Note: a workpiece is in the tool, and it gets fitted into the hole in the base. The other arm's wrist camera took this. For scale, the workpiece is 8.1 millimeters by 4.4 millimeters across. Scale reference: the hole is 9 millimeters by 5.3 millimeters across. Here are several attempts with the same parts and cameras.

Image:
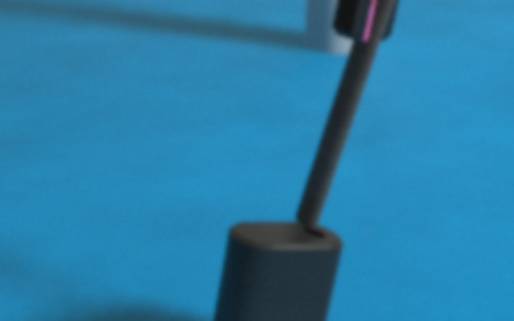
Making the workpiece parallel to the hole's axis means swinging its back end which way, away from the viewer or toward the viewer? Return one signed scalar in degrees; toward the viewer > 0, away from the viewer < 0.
-4
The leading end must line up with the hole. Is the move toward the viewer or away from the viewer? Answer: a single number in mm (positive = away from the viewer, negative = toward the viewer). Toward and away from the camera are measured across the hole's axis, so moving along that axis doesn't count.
-4.9
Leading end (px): (305,222)
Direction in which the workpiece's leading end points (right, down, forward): [-0.30, 0.87, 0.39]

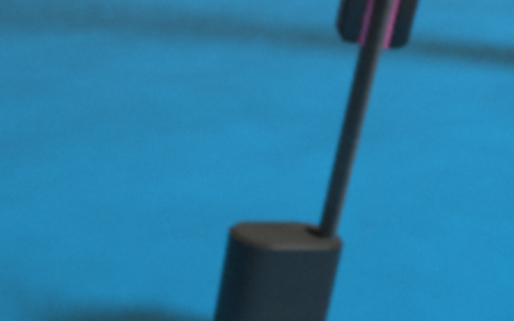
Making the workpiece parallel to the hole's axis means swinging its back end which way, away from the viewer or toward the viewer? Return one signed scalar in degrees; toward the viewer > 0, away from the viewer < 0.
-11
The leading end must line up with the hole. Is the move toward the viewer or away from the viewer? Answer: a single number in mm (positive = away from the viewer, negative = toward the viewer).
5.1
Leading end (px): (327,232)
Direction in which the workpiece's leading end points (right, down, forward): [-0.19, 0.84, 0.50]

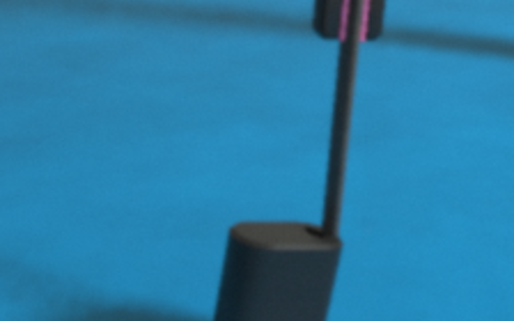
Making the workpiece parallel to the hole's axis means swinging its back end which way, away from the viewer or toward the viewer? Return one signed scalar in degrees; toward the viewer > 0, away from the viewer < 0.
-4
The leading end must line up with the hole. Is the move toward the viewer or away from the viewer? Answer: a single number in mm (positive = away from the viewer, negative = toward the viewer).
-1.9
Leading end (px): (329,232)
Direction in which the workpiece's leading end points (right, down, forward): [-0.09, 0.92, 0.39]

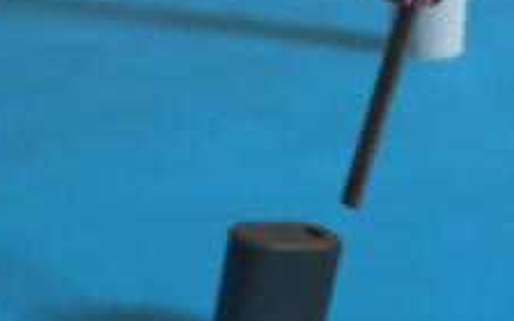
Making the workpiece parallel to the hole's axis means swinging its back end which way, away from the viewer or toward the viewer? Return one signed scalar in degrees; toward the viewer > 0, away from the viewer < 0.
3
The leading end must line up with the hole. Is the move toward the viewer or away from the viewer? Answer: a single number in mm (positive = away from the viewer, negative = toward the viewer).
9.6
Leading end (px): (349,205)
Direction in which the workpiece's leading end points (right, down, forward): [-0.27, 0.92, 0.28]

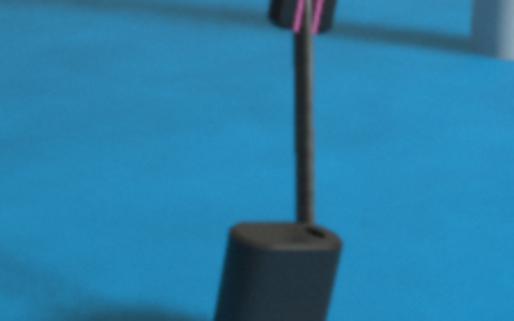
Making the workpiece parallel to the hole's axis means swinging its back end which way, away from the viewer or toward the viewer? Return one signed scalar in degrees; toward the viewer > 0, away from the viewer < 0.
18
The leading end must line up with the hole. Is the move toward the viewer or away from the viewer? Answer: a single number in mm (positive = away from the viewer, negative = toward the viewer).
1.8
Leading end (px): (305,223)
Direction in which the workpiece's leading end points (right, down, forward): [0.01, 1.00, 0.03]

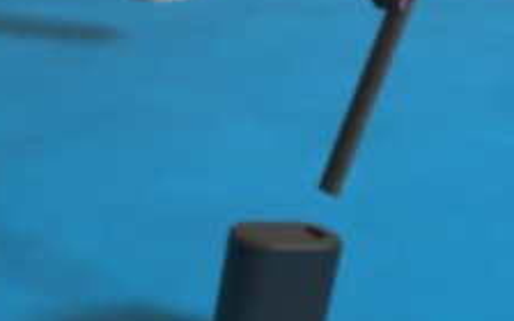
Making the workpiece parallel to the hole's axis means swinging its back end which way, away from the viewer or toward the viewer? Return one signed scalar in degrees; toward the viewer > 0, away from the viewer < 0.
8
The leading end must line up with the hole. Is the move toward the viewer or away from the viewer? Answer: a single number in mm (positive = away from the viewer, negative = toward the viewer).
-5.5
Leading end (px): (327,192)
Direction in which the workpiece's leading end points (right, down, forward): [-0.36, 0.91, 0.19]
